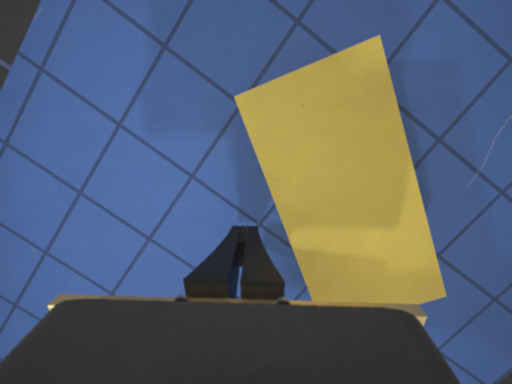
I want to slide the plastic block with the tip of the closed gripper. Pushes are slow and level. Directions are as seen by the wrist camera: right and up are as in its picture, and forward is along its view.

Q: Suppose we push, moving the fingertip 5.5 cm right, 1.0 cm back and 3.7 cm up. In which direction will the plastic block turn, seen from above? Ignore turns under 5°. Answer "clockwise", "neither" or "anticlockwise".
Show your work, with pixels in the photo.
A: The push goes from (245, 237) to (349, 171).
In the photo, it goes mostly right.
The center of mass is at (337, 195).
The push's line passes above the center of mass.
Pushing right, above the center of mass, turns it clockwise.
Answer: clockwise
